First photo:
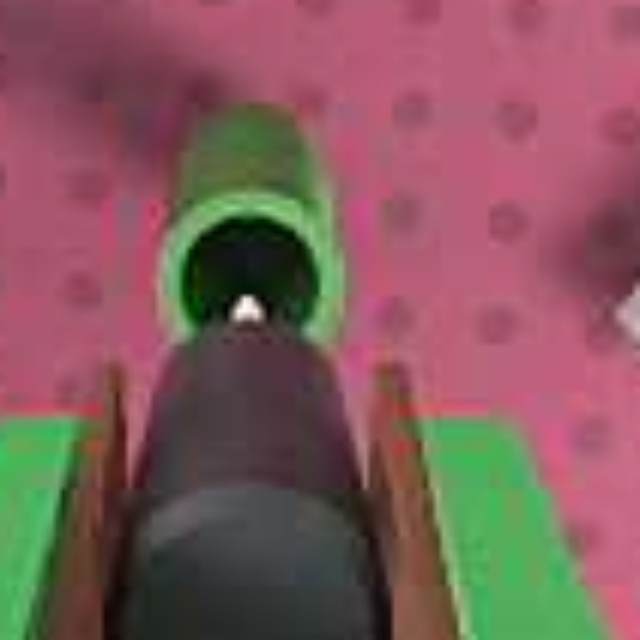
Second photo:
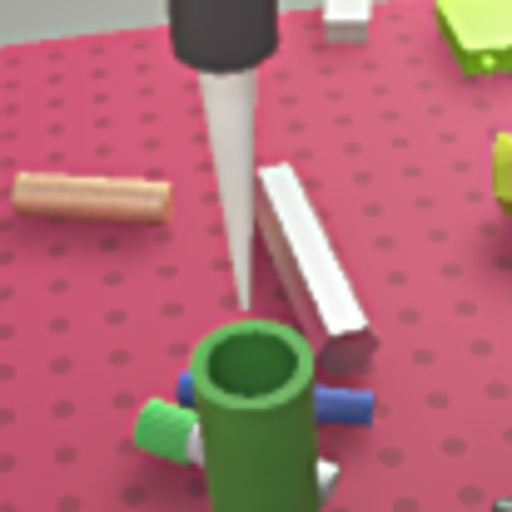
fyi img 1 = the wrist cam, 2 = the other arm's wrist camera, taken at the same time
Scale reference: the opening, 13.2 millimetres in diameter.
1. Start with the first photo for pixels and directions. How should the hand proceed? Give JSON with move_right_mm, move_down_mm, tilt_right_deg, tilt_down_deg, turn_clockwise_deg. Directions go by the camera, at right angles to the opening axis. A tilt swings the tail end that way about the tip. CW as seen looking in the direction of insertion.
{"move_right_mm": 0.2, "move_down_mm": 0.1, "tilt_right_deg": 0, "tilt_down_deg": 0, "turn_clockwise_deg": 0}
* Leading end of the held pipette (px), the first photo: (247, 304)
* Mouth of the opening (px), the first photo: (249, 284)
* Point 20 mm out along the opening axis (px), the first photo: (249, 322)
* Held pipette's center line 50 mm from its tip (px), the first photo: (247, 444)
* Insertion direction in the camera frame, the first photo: [0.00, -0.05, 1.00]
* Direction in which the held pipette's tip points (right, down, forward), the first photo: [0.00, -0.05, 1.00]
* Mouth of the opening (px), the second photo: (251, 363)
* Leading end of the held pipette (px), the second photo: (246, 307)
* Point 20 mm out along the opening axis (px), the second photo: (242, 258)
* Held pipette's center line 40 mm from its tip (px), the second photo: (226, 56)
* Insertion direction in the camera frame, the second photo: [-0.03, 0.75, 0.66]
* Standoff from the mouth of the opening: 0.0113 m
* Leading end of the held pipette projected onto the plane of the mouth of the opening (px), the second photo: (251, 364)
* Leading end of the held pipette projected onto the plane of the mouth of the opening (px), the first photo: (247, 284)
